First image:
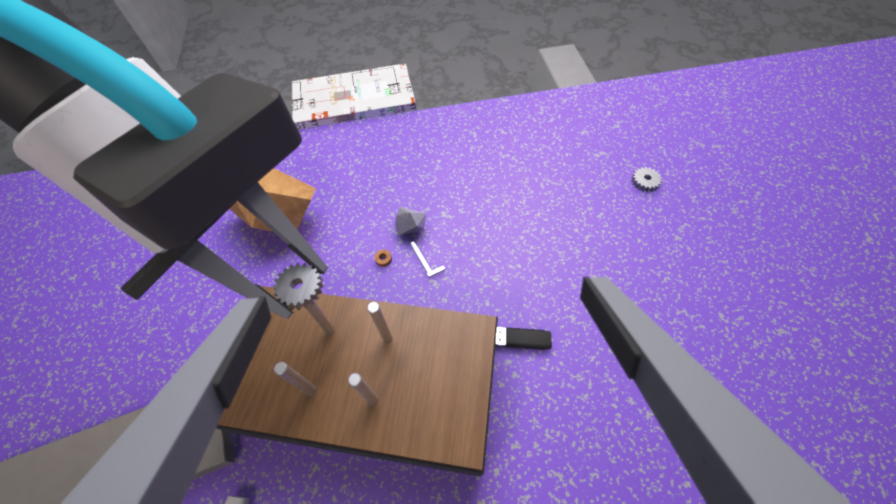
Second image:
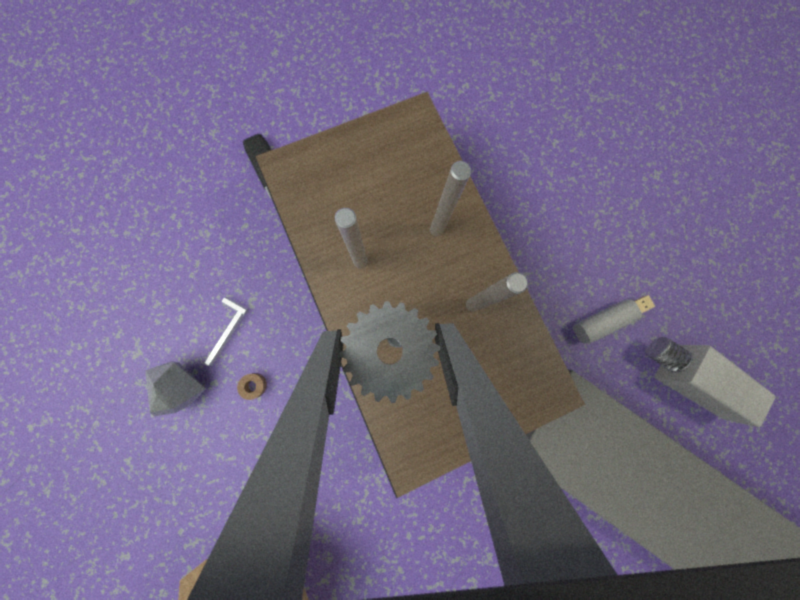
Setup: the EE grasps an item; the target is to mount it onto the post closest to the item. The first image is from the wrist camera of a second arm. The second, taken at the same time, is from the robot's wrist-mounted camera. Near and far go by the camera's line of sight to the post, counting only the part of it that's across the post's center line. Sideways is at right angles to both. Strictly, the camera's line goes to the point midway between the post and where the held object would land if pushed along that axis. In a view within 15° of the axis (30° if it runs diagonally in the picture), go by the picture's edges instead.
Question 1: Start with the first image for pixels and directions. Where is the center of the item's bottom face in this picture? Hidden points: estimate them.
x=300, y=288
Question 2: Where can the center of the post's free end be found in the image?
x=304, y=298
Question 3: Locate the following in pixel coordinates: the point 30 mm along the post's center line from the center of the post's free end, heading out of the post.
x=286, y=274
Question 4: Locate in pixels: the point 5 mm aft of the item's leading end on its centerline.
x=297, y=285
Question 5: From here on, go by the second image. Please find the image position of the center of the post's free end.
x=398, y=336
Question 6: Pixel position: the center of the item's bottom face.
x=389, y=350
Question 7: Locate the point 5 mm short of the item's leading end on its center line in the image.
x=389, y=351
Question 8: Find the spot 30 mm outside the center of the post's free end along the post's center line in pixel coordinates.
x=401, y=332
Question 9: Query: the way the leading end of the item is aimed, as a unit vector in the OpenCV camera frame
[-0.03, 0.14, 0.99]
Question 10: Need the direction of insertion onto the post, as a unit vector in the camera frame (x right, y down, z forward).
[-0.03, 0.14, 0.99]
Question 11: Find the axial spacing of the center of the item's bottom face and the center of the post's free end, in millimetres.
3.3
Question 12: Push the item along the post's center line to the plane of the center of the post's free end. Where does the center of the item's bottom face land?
x=389, y=350
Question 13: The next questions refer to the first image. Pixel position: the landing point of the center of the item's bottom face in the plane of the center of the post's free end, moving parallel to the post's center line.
x=302, y=291
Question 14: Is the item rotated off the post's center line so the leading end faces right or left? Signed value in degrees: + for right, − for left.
0
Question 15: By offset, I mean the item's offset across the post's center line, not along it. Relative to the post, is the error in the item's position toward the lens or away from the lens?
Away from the lens
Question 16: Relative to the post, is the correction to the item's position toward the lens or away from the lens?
Toward the lens
